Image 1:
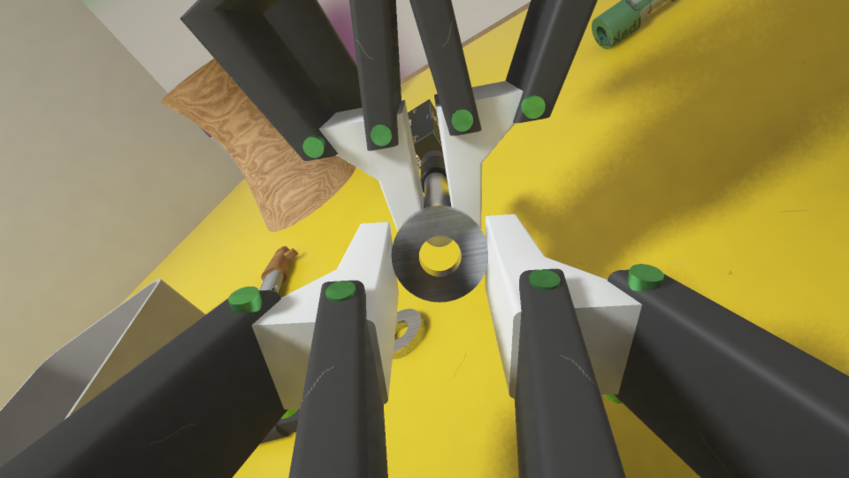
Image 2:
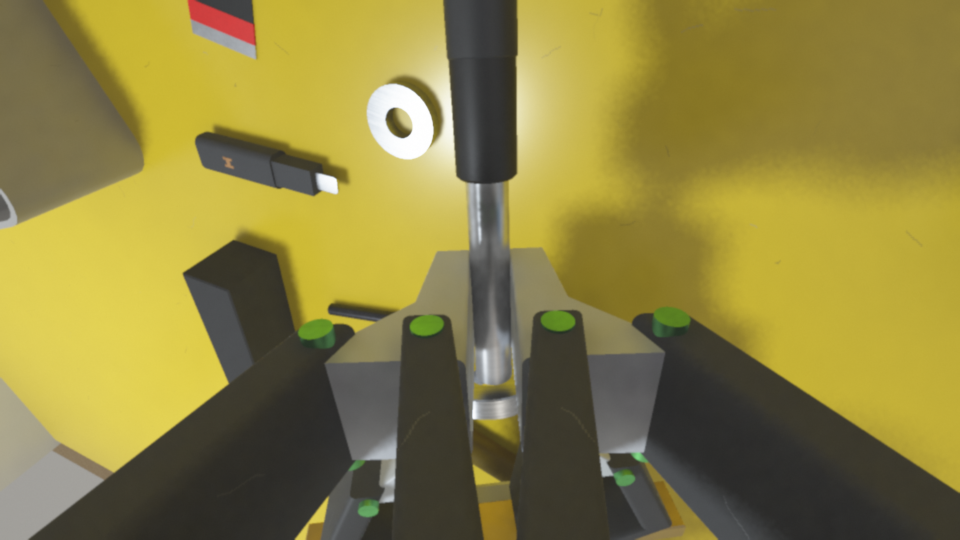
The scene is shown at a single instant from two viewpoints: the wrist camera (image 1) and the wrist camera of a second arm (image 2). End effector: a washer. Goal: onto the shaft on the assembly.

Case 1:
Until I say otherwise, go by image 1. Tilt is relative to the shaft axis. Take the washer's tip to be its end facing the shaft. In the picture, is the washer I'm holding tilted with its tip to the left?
Yes
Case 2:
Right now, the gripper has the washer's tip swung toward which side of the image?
Left
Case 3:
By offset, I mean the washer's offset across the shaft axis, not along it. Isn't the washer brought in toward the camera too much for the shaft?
No
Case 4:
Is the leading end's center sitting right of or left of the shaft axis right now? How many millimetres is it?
left, 0.3 mm
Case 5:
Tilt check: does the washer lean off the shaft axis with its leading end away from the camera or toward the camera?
away
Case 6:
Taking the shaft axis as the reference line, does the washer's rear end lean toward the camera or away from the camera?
toward
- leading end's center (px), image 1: [439, 251]
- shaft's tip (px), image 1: [439, 232]
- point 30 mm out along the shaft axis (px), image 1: [443, 302]
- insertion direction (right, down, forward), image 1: [0.01, -0.39, 0.92]
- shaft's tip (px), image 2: [494, 373]
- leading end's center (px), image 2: [491, 375]
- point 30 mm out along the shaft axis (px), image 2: [497, 473]
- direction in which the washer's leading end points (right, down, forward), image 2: [-0.09, -0.96, -0.26]
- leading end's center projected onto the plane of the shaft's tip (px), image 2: [490, 363]
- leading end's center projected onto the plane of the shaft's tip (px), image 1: [438, 245]
